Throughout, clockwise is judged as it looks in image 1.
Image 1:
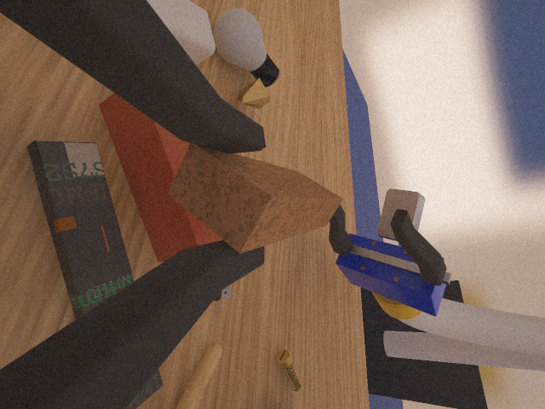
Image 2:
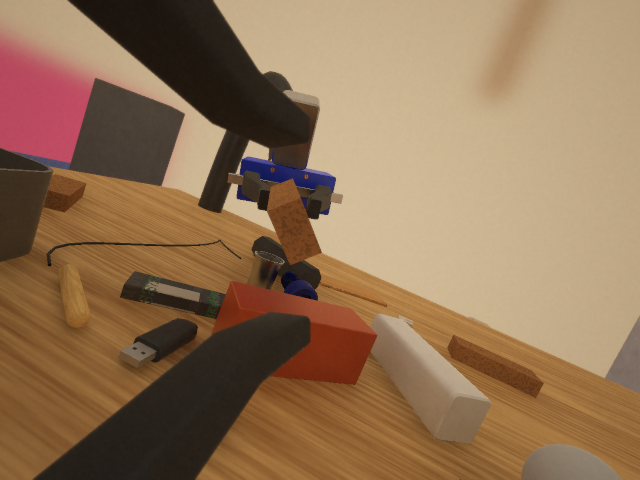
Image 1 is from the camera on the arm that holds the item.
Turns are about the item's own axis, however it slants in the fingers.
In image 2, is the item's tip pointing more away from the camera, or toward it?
Toward

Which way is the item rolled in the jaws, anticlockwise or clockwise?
Clockwise

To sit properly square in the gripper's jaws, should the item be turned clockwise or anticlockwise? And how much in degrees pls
32° anticlockwise
